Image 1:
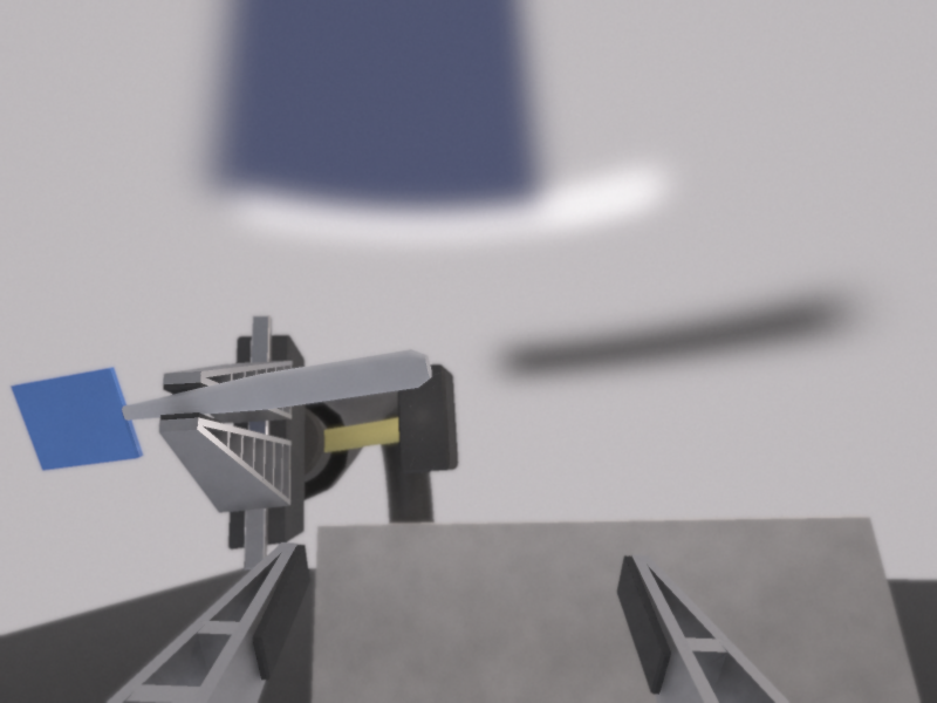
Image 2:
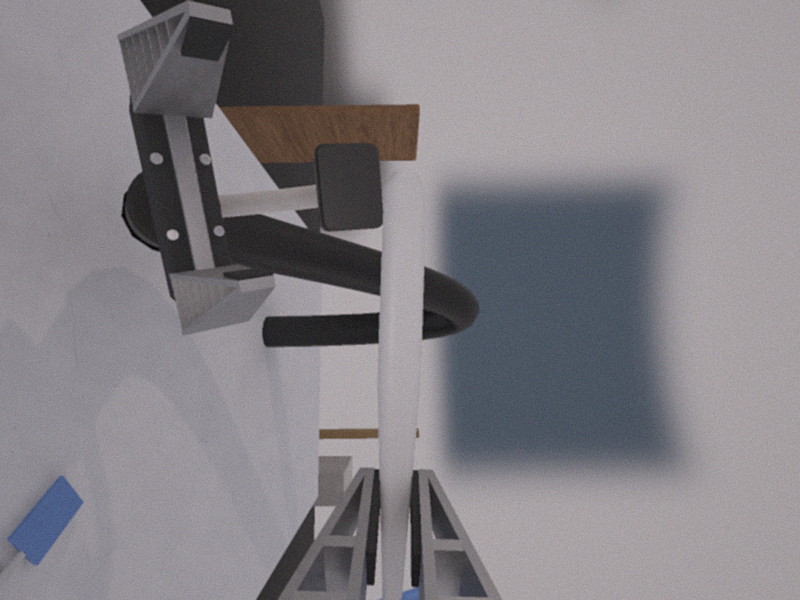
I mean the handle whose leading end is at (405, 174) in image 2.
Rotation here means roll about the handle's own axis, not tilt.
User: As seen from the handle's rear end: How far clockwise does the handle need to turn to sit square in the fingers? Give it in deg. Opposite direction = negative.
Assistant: -26

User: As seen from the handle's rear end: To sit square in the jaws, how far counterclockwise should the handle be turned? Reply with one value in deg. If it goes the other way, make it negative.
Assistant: 26

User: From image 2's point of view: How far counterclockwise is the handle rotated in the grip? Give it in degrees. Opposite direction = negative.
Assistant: -26

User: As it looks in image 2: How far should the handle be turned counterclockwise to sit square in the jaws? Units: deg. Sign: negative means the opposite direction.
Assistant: 26
